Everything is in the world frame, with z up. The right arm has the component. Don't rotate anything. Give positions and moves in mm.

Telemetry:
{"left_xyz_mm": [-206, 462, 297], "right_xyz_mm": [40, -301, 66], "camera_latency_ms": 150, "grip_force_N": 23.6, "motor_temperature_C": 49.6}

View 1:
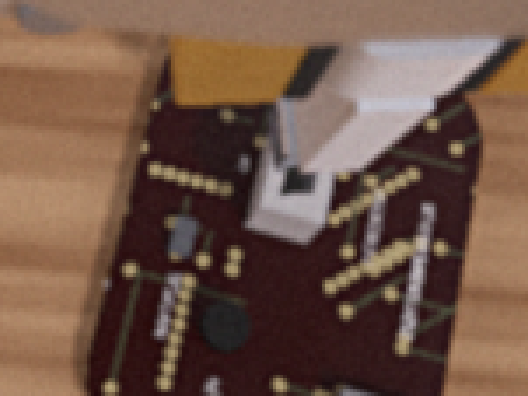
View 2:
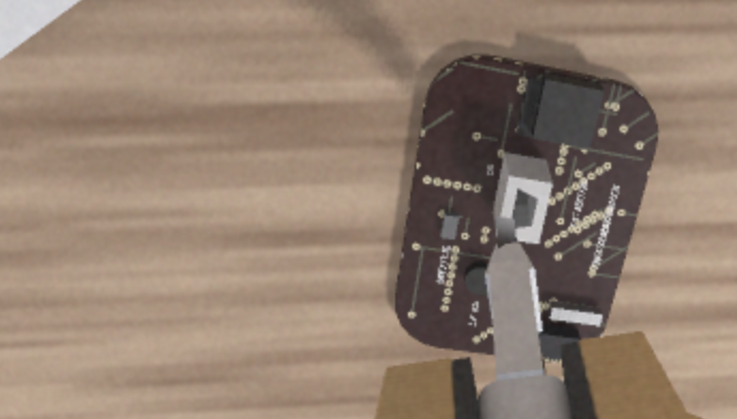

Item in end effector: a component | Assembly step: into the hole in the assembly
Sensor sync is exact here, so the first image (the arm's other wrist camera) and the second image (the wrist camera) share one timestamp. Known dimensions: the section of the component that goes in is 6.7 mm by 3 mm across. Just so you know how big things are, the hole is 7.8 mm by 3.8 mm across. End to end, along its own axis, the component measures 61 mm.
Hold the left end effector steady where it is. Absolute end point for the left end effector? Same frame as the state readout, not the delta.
[-206, 462, 297]
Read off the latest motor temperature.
49.6 C
